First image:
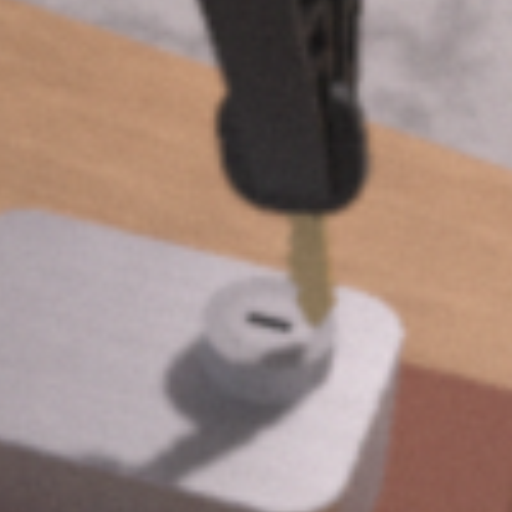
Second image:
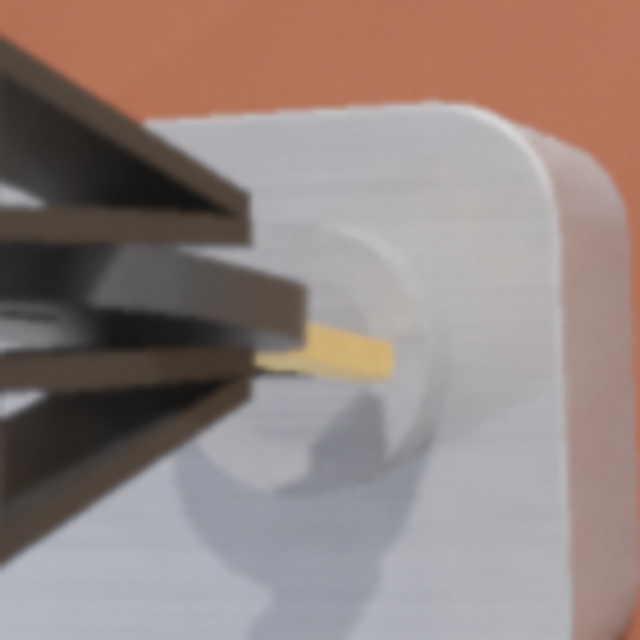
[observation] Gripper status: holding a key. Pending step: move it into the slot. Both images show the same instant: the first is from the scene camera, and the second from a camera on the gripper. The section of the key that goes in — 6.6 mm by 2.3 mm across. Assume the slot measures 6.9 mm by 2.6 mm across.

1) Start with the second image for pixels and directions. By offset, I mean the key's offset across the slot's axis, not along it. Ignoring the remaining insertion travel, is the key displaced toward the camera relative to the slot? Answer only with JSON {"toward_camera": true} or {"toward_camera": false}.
{"toward_camera": true}
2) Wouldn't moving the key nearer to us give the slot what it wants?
No
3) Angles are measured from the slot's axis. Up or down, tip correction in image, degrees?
Up 10°
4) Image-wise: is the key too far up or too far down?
Too far down
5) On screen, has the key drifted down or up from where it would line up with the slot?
Down
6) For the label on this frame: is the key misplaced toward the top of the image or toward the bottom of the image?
Bottom
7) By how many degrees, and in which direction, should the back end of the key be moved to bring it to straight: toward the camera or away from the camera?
14°, toward the camera
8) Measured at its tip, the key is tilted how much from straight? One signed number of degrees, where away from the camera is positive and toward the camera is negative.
-14°
